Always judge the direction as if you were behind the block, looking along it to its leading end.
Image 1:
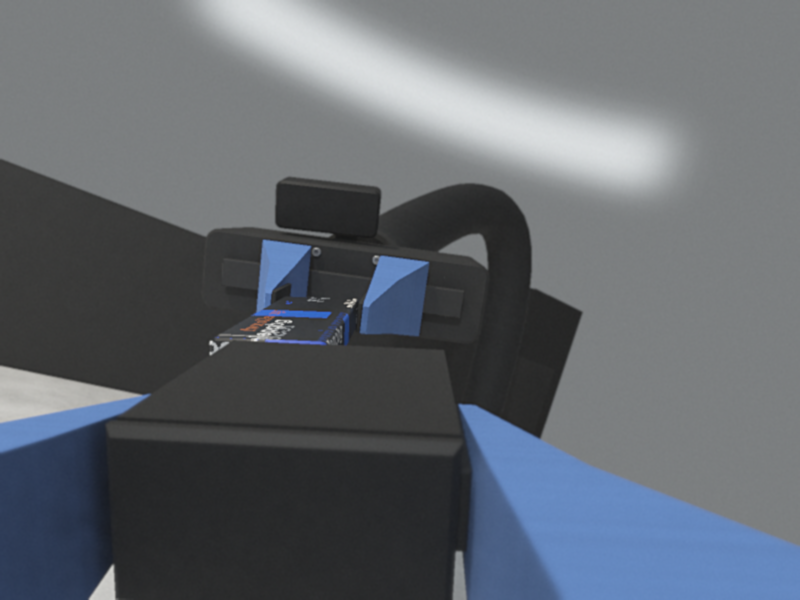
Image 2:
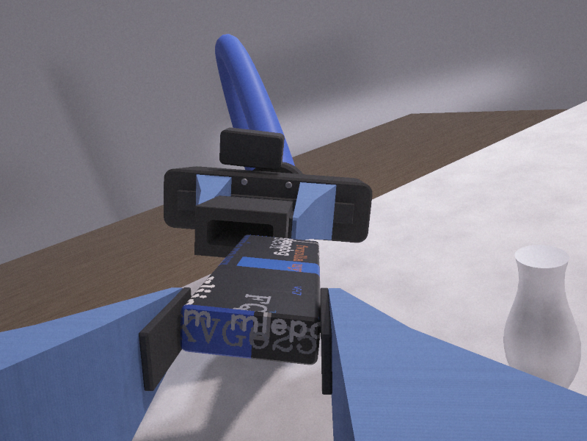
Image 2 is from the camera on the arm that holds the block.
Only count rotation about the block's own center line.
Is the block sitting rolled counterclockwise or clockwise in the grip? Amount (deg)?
clockwise, 6°
